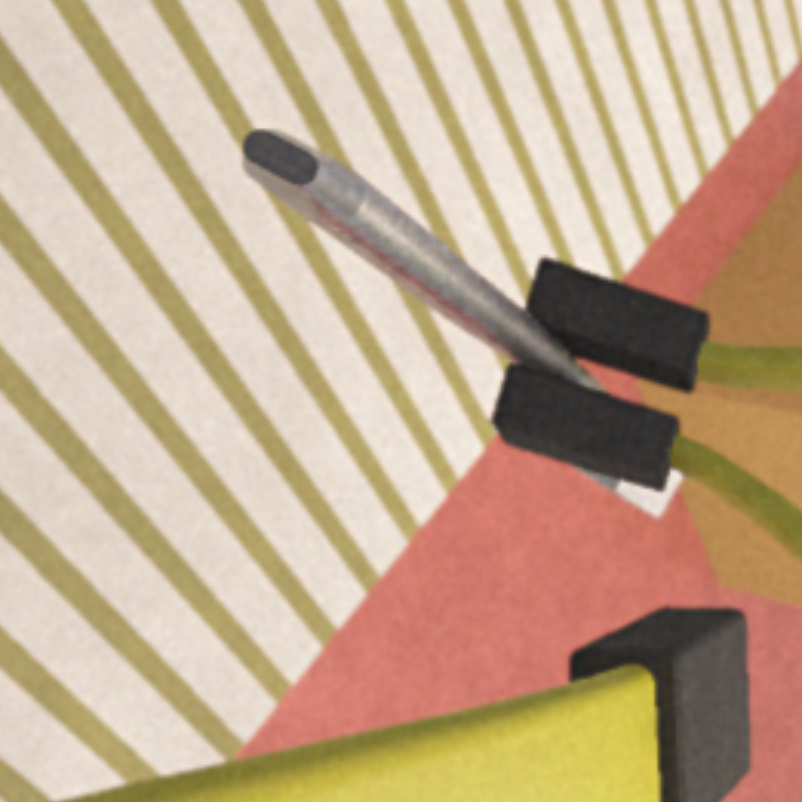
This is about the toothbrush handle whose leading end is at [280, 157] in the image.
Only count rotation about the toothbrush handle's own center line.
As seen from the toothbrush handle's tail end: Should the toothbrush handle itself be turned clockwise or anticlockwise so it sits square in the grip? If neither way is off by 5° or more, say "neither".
clockwise

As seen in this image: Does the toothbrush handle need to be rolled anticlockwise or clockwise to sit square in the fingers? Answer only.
anticlockwise
